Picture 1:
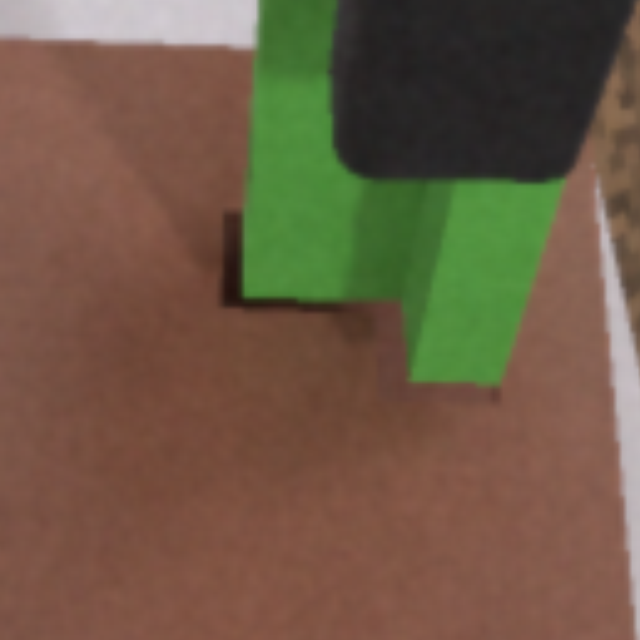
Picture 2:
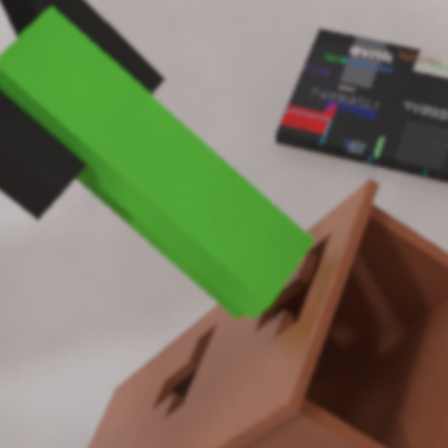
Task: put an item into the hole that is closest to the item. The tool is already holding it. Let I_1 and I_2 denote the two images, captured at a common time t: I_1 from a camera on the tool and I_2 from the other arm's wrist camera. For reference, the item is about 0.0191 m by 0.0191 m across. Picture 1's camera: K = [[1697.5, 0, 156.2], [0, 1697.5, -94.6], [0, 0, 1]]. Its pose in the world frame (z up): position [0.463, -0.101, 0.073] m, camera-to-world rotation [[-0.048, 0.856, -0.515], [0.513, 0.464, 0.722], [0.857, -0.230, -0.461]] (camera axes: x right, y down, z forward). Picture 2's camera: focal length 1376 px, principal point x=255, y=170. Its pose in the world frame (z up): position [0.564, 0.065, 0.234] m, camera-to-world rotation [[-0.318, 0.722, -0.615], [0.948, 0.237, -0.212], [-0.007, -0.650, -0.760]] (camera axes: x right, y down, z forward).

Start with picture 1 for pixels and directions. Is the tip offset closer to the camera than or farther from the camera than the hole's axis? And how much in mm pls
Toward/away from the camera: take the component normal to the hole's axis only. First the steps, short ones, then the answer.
Picture 1: tip at x=364, y=268, hole at x=356, y=264
Picture 2: tip at x=267, y=292, hole at x=287, y=296
Let g be the gap along the axis, d the offset away from picture 1's camera, and s the offset to the right in picture 1
s ≈ 0.7 mm
In picture 1 it looks -0.1 mm out along the axis: 0.34 g + 0.94 d - 0.01 s = -0.1
In picture 2 it looks 3.6 mm out along the axis: 0.96 g + 0.09 d - 0.25 s = 3.6
Solving: g = 4.1 mm, d = -1.6 mm
=> closer, 1.6 mm

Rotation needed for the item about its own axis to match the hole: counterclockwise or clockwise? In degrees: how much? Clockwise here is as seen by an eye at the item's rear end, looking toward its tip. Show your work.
Across its tip, its midline runs from x=242, y=266 to x=486, y=270
Matched to the hole, that would run from x=242, y=263 to x=486, y=273
So it's rolled about 2° counterclockwise
=> clockwise, 2°

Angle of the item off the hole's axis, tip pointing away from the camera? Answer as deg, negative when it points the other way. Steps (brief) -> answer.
If it were straight, the item would be seen about 20° from end-on
It's seen about 31° from end-on
Its rear end leans 31 - 20 = 11° farther from the camera, so its tip points closer to the camera
=> -11
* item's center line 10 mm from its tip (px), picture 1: x=376, y=199
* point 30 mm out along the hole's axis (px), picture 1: x=396, y=111
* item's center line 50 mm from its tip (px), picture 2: x=70, y=118
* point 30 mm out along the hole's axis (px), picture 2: x=157, y=214
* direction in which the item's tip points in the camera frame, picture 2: [0.75, 0.66, 0.08]
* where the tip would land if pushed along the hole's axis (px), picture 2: x=285, y=303
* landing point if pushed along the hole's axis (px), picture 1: x=359, y=285
